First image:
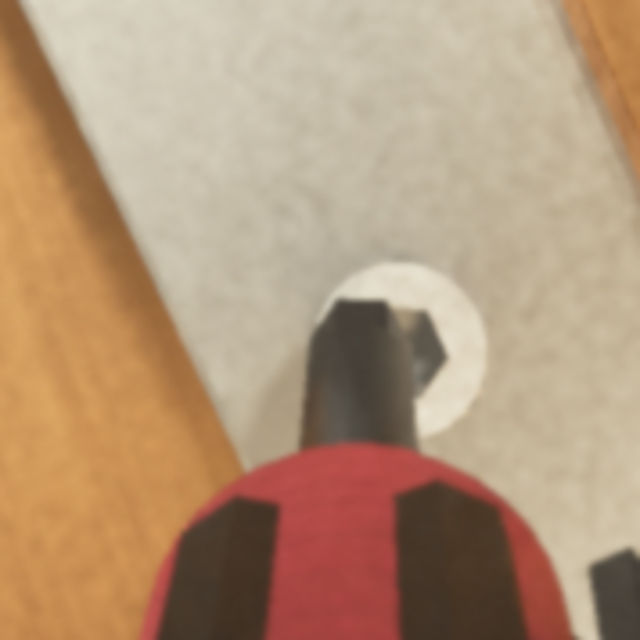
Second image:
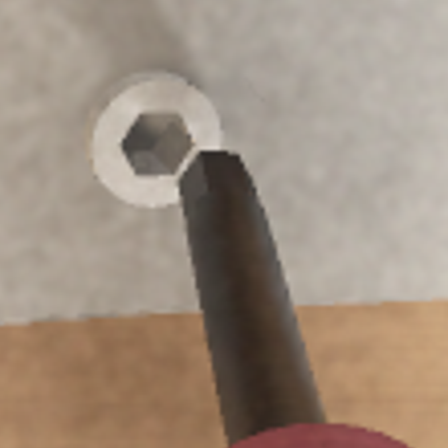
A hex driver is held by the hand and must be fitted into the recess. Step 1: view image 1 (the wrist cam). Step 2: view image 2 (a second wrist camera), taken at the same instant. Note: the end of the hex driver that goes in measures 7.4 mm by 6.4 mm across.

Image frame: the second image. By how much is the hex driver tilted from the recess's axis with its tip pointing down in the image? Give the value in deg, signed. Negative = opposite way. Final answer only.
-5
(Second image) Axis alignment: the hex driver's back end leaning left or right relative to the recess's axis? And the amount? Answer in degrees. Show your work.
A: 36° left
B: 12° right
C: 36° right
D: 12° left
Tip at (215, 180)
30 mm back along its center line: (252, 331)
If it were straight, that would be at (330, 295)
The difference has a component of 76.4 px left
At about 11.94 px/mm, that's 76.4 / 11.94 = 6.4 mm
Its back end leans asin(6.4 / 30) = 12° that way, so its tip points right
=> D
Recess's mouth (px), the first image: (399, 352)
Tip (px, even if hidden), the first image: (359, 340)
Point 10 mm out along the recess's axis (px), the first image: (376, 367)
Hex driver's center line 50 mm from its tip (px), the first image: (358, 580)
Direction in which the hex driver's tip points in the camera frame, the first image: [-0.01, -0.38, 0.92]
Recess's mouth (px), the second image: (157, 143)
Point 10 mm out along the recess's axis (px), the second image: (185, 172)
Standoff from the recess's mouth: 12.1 mm
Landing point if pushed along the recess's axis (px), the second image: (179, 145)
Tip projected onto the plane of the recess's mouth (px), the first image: (388, 323)
